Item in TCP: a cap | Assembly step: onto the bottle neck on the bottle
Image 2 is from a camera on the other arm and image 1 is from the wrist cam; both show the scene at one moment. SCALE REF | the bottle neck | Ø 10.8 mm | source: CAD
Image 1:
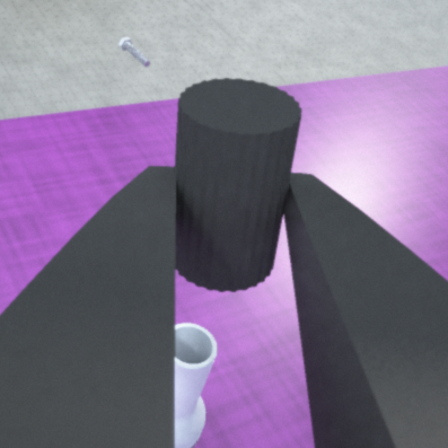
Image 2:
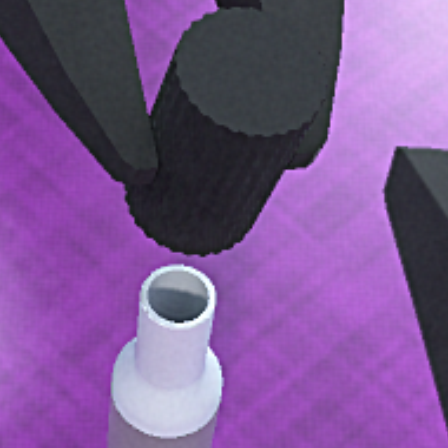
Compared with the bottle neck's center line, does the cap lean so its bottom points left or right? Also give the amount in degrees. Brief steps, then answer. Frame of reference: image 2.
Bottom at (190, 196)
20 mm back along its center line: (232, 109)
If it were straight, that would be at (203, 97)
The difference has a component of 30.1 px right
At about 8.68 px/mm, that's 30.1 / 8.68 = 3.5 mm
Its top leans asin(3.5 / 20) = 10° that way, so its bottom points left
Answer: Left, 10°
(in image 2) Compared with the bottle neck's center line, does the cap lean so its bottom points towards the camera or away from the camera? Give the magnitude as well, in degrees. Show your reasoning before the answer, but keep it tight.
Bottom at (190, 196)
20 mm back along its center line: (232, 109)
If it were straight, that would be at (203, 97)
The difference has a component of 6.9 px towards the camera
At about 6.74 px/mm, that's 6.9 / 6.74 = 1.0 mm
Its top leans asin(1.0 / 20) = 3° that way, so its bottom points away from the camera
Answer: Away, 3°
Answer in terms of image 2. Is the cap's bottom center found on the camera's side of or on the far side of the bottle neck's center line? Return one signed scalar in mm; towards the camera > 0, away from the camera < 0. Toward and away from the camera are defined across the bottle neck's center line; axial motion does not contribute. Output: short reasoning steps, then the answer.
Image 2: bottom at (190, 196), bottle neck at (178, 296)
Image 1: bottom at (222, 256), bottle neck at (190, 344)
Let g be the gap along the axis, d the offset away from image 2's camera, and s the offset to the right in image 2
s ≈ -0.1 mm
In image 2 it looks 12.9 mm out along the axis: 0.52 g + 0.85 d = 12.9
In image 1 it looks 15.4 mm out along the axis: 0.61 g - 0.79 d + 0.08 s = 15.4
Solving: g = 25.1 mm, d = -0.2 mm
Answer: 0.2
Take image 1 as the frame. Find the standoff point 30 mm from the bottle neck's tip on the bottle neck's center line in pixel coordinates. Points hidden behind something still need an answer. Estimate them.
(228, 235)
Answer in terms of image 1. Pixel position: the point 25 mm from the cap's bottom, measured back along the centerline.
(238, 122)
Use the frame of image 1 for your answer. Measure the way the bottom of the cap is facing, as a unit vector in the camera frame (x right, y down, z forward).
[-0.07, 0.79, 0.61]
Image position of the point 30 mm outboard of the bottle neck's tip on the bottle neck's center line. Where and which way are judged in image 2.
(194, 171)
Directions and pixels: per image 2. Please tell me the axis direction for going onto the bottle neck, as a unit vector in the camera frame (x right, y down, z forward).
[0.03, 0.53, 0.85]
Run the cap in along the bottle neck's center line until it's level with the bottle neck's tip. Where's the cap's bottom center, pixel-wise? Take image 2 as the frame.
(177, 297)
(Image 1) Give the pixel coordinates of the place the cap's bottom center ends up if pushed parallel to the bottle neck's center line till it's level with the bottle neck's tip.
(191, 344)
